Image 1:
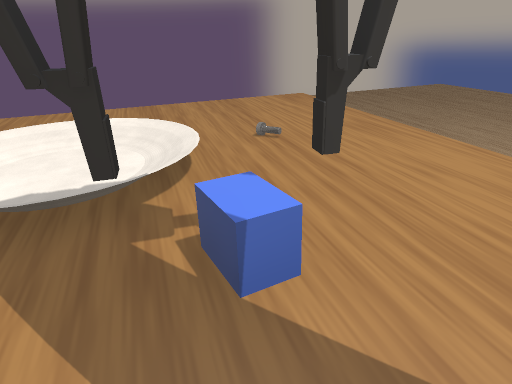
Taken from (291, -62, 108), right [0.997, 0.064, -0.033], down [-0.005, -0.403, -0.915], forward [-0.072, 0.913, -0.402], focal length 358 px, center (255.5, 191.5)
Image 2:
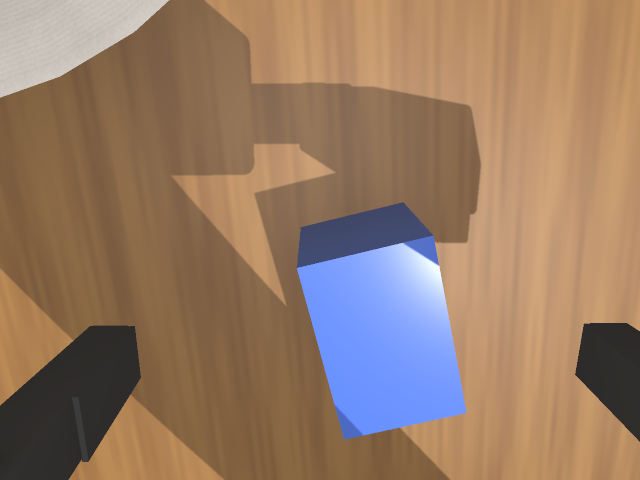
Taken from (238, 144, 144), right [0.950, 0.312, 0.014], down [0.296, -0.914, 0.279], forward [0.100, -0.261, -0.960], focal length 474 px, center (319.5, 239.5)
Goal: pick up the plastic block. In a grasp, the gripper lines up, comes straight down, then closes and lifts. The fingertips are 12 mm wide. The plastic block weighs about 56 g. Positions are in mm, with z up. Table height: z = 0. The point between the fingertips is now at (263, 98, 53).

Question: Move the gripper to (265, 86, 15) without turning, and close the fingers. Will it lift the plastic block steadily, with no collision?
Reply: Yes.

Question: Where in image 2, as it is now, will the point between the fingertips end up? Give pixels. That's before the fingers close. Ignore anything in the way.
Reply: (339, 323)

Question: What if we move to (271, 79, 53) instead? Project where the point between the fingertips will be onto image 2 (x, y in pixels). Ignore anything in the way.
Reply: (366, 429)

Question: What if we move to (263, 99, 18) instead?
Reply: (349, 286)

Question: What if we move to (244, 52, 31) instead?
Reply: (233, 432)
